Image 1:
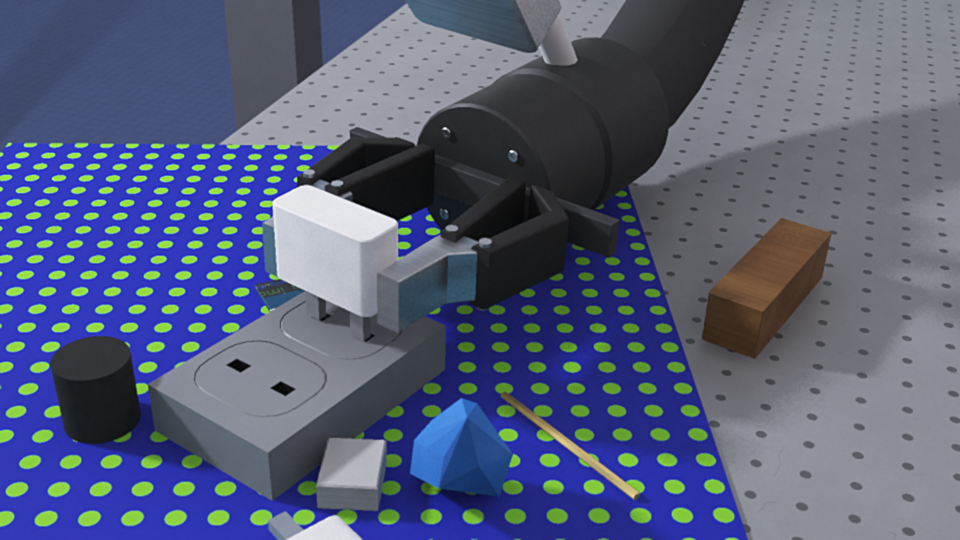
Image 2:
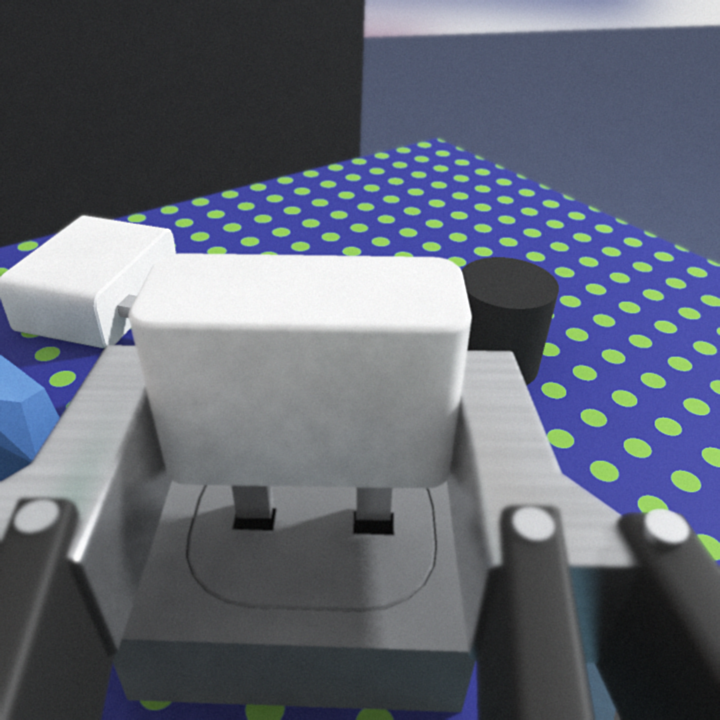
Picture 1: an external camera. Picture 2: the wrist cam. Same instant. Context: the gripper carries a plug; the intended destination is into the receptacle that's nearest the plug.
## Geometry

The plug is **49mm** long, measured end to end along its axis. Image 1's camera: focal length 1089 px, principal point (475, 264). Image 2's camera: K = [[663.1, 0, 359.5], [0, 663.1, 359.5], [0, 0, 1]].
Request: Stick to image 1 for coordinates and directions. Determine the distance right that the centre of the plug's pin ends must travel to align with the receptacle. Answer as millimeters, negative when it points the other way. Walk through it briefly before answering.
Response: Tip at (338, 326), receptacle at (341, 324)
Gap along the axis ≈ 0.4 mm
Pushed straight in, it lands at (338, 327)
Its miss has a component of 3.0 px left
Scale that way ≈ 2.67 px/mm
Offset = 3.0 / 2.67 = 1.1 mm
=> 1.1

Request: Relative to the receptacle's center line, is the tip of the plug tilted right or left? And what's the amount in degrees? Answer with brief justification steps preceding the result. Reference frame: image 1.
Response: Tip at (338, 326)
30 mm back along its center line: (336, 257)
If it were straight, that would be at (334, 257)
The difference has a component of 1.2 px right
At about 2.79 px/mm, that's 1.2 / 2.79 = 0.4 mm
Its upper end leans asin(0.4 / 30) = 1° that way, so its tip points left
=> 1° left

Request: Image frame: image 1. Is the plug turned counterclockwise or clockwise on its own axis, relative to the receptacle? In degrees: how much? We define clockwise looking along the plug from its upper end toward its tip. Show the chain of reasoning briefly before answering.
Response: Across its tip, its midline runs from (310, 312) to (366, 339)
Matched to the receptacle, that would run from (310, 312) to (366, 340)
So it's rolled about 1° counterclockwise
=> 1° counterclockwise

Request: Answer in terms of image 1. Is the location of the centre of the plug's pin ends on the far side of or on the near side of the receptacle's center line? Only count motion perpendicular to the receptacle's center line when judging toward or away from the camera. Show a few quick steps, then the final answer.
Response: Image 1: tip at (338, 326), receptacle at (341, 324)
Image 2: tip at (314, 511), receptacle at (314, 520)
Let g be the gap along the axis, d the offset away from image 1's camera, and s the offset to the right in image 1
s ≈ -1.1 mm
In image 1 it looks -0.4 mm out along the axis: 0.83 g + 0.55 d = -0.4
In image 2 it looks 1.6 mm out along the axis: 0.62 g - 0.61 d - 0.49 s = 1.6
Solving: g = 0.4 mm, d = -1.3 mm
=> near side

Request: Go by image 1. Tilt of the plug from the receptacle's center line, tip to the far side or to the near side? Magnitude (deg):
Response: 1° to the far side
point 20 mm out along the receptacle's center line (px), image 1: (338, 279)
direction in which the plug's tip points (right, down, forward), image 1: [-0.04, 0.85, 0.52]
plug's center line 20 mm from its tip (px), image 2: (310, 434)
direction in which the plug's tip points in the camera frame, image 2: [-0.01, 0.79, 0.62]
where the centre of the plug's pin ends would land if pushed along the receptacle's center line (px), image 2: (314, 513)

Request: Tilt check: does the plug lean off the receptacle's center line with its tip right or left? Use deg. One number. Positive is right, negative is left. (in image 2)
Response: 1
